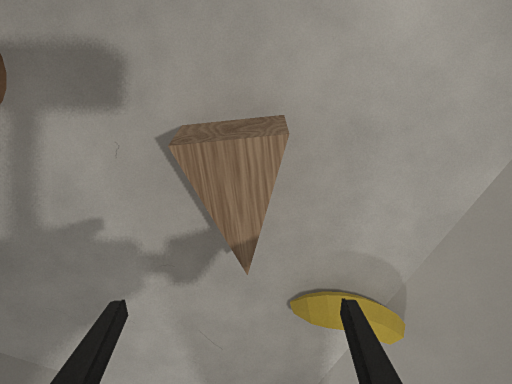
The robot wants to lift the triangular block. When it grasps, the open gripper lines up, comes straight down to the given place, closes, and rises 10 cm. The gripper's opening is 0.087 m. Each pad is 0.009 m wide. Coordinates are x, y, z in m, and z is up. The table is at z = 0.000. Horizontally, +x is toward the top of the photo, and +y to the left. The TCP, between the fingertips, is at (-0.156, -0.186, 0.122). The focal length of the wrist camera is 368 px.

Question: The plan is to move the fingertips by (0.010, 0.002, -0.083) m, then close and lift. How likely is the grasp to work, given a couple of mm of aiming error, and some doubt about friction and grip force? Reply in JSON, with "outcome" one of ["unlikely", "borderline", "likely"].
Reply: {"outcome": "likely"}

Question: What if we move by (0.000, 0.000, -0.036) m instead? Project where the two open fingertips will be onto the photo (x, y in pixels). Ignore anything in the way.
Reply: (150, 254) and (325, 253)

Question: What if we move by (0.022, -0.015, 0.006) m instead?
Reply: (154, 272) and (391, 270)
